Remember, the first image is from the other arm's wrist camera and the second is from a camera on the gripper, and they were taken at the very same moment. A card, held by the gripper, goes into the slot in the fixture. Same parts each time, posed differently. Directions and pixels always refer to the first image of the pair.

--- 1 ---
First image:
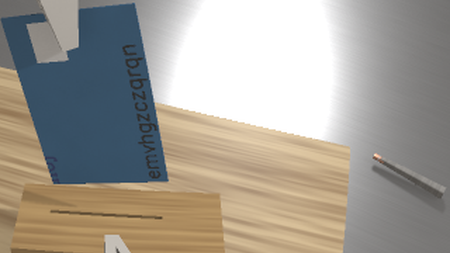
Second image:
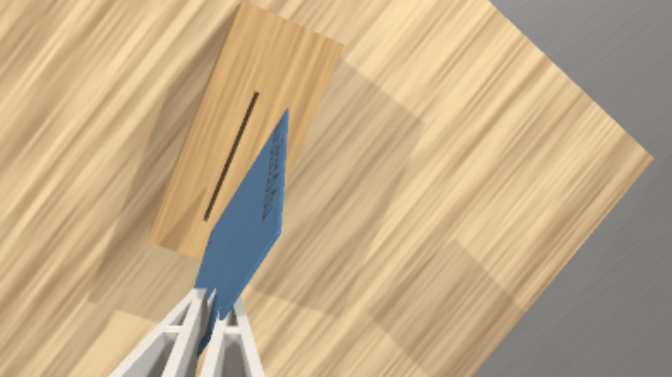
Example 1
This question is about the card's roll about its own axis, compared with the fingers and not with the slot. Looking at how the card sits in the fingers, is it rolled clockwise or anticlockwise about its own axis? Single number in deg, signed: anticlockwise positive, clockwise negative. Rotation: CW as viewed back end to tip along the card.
-30
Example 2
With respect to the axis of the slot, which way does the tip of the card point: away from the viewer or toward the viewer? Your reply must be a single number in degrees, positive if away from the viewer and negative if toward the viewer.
-6
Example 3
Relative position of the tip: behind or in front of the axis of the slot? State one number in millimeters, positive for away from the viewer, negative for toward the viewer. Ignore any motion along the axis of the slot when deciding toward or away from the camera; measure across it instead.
-5
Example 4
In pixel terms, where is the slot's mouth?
(105, 214)
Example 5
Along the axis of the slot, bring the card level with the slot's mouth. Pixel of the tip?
(108, 222)
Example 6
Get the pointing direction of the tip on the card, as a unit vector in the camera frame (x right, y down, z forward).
[0.22, 0.84, 0.50]
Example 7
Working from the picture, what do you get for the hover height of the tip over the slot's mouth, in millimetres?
27 mm

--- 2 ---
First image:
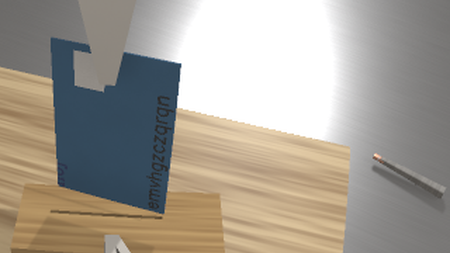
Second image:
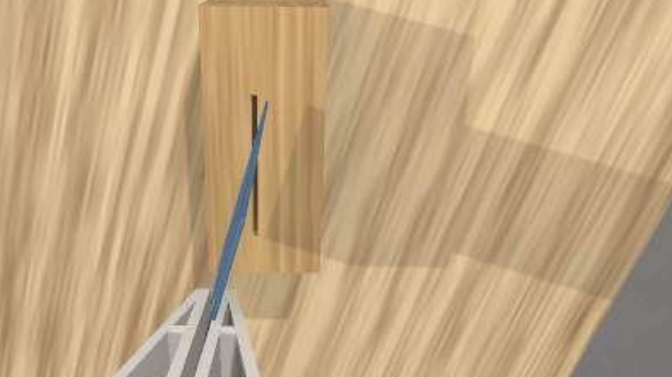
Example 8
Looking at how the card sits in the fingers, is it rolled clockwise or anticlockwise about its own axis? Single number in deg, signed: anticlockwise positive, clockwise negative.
-16
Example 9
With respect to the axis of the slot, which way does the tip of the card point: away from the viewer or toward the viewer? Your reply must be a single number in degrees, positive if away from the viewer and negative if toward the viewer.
0
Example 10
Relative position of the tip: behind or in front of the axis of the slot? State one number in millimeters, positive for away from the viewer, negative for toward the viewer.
+2
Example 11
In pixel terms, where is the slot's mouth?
(105, 214)
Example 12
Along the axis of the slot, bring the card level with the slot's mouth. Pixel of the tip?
(109, 211)
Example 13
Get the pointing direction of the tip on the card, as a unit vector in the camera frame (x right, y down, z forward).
[0.01, 0.80, 0.60]
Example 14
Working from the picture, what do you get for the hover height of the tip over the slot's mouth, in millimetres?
9 mm

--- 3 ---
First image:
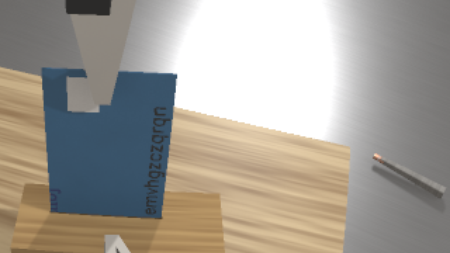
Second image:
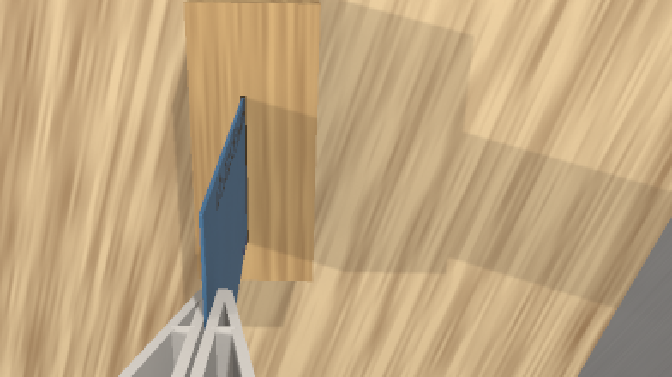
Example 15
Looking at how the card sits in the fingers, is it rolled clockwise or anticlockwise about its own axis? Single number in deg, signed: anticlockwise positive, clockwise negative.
0
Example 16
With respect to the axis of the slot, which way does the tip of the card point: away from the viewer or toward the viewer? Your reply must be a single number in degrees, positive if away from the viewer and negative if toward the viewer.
0
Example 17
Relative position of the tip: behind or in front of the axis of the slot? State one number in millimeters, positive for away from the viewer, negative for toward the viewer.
0
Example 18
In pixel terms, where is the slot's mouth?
(105, 214)
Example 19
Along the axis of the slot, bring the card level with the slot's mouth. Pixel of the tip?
(105, 214)
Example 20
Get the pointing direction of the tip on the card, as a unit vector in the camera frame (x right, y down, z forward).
[0.01, 0.80, 0.60]
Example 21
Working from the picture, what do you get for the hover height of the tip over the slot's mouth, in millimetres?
0 mm
